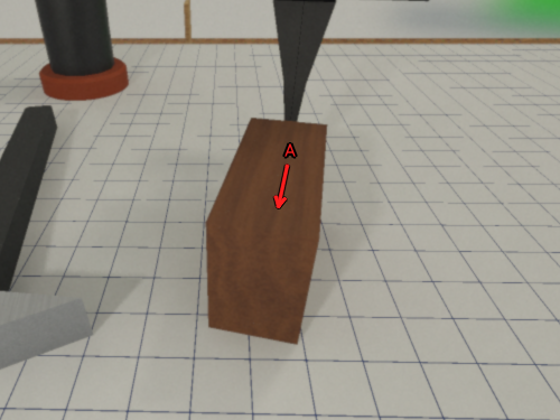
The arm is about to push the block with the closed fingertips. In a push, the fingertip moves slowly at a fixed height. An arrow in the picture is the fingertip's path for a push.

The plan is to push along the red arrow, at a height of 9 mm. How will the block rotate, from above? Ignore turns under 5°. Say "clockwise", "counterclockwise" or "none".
none
